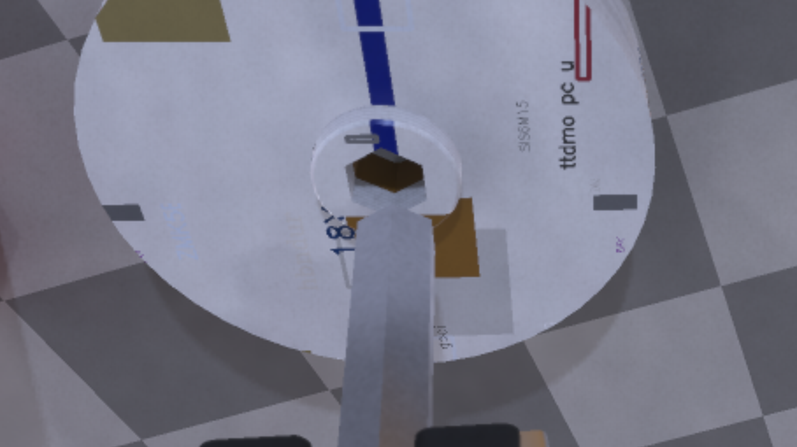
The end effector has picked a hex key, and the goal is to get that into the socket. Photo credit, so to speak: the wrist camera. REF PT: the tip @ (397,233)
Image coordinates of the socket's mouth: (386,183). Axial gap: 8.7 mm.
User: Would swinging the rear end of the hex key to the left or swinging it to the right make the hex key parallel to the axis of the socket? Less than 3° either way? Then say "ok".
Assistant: ok
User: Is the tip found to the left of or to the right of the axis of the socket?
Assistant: Right
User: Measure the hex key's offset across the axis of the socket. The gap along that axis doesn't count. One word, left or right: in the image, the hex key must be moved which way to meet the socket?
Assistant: left
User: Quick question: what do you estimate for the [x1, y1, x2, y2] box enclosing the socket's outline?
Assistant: [345, 149, 426, 215]
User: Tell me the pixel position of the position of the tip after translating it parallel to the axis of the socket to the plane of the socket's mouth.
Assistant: (402,183)
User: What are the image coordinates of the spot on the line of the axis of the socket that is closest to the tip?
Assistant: (380,233)
